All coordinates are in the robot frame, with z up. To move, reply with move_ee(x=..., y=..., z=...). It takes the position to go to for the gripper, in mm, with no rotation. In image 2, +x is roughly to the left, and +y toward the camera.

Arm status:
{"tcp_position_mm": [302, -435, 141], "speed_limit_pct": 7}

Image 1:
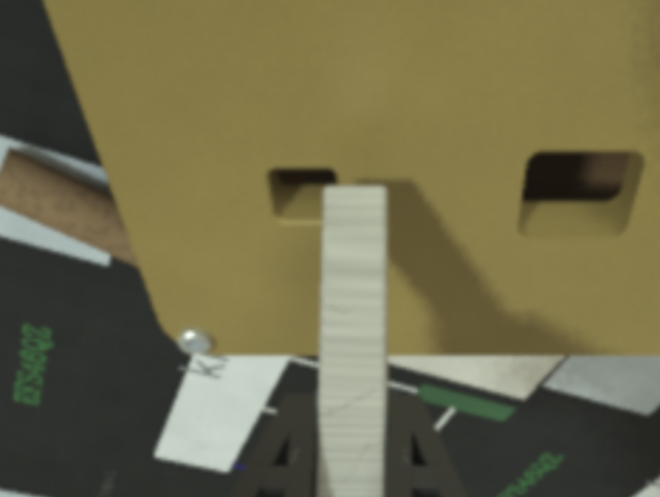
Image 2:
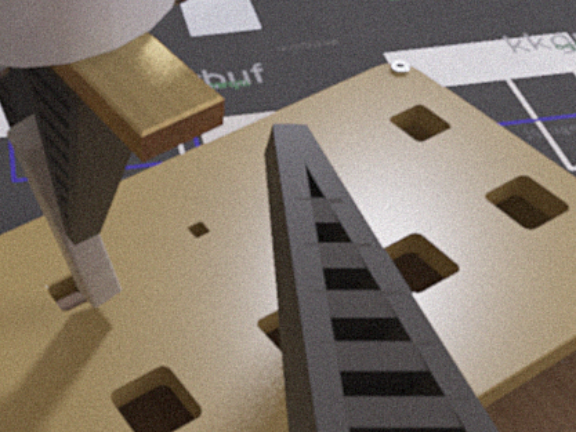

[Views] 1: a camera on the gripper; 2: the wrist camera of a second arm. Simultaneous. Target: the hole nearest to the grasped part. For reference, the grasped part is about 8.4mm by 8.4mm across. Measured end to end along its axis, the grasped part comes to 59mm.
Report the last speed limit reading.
7%
